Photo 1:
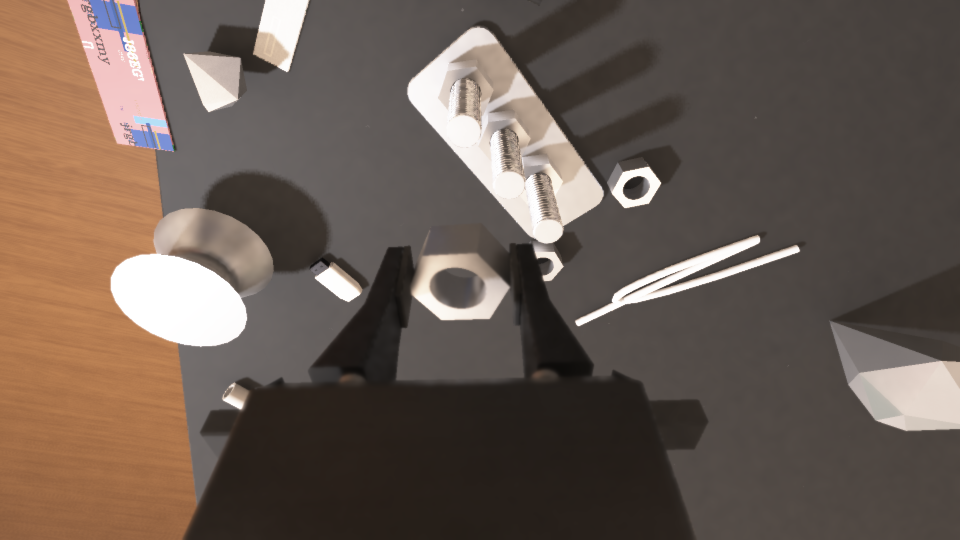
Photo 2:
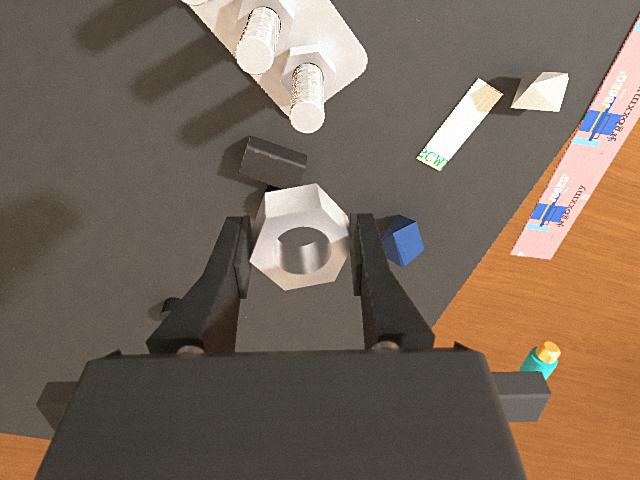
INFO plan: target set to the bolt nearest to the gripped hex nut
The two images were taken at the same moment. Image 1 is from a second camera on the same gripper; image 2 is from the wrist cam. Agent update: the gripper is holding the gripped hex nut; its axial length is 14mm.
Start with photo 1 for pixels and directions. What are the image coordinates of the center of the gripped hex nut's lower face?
[463, 257]
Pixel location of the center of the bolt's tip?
[463, 131]
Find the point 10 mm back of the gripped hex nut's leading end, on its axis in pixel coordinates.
[459, 280]
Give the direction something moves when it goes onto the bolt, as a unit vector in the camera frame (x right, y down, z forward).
[-0.01, -0.63, 0.78]
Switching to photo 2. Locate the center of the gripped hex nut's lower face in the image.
[298, 224]
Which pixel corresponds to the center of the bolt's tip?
[306, 117]
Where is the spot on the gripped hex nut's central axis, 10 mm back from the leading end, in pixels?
[301, 243]
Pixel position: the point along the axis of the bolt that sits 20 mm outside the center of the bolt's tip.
[306, 138]
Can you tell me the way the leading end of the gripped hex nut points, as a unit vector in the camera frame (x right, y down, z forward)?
[-0.11, -0.58, 0.81]
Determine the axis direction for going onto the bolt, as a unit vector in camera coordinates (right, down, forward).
[-0.01, -0.63, 0.78]
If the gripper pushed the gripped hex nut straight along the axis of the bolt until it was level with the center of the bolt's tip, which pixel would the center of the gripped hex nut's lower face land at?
[303, 108]
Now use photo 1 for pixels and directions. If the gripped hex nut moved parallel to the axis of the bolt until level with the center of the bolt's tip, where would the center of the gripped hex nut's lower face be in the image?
[467, 141]
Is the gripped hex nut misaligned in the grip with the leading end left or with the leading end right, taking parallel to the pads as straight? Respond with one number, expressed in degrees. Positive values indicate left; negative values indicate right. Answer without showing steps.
-6
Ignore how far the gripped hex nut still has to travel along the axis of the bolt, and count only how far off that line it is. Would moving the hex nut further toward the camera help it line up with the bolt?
Yes
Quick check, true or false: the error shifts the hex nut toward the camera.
False
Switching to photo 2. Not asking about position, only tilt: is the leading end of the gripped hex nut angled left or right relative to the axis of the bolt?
Left
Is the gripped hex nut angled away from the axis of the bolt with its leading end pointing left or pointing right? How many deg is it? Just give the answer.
Left, 6°
